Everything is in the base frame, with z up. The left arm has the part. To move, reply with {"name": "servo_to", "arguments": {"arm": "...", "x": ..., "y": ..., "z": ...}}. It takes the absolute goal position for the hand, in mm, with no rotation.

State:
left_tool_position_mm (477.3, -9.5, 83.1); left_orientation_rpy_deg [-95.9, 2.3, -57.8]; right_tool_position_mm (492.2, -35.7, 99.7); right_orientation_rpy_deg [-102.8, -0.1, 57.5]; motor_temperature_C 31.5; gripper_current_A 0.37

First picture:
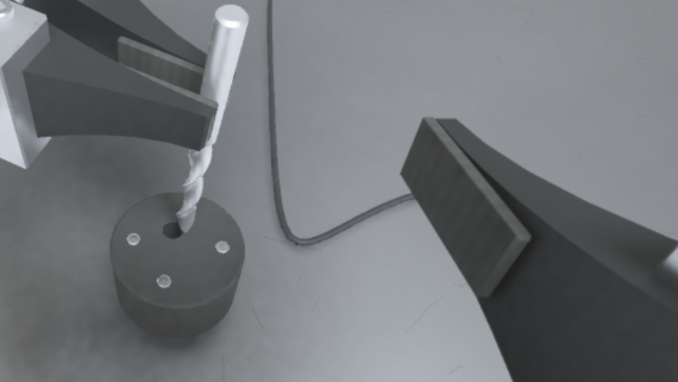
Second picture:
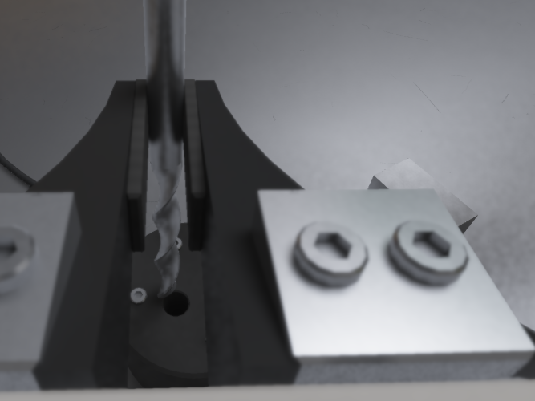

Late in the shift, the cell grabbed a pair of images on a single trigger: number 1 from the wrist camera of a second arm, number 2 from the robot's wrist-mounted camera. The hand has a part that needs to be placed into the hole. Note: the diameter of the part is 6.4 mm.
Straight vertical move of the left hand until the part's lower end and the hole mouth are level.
{"name": "servo_to", "arguments": {"arm": "left", "x": 477.3, "y": -9.5, "z": 81.1}}

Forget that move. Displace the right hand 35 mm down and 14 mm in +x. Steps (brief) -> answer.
Now at (492.2, -35.7, 99.7)
Move by (14.0, 0.0, -35.0)
x: 492.2 + 14.0 = 506.2
y: -35.7 + 0.0 = -35.7
z: 99.7 - 35.0 = 64.7
Answer: {"name": "servo_to", "arguments": {"arm": "right", "x": 506.2, "y": -35.7, "z": 64.7}}

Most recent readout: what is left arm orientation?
[-95.9, 2.3, -57.8]
